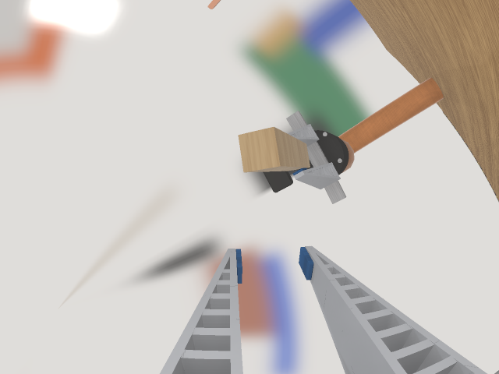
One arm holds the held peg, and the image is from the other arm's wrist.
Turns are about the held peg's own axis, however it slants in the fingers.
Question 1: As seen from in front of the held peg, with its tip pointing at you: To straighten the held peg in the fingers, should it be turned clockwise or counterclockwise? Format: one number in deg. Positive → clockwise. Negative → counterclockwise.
-20
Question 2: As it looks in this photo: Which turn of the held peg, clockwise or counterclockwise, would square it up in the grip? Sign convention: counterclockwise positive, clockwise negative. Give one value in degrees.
20
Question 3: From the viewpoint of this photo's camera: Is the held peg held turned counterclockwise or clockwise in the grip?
Clockwise
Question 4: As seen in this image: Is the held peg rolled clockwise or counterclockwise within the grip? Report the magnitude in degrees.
Clockwise, 20°
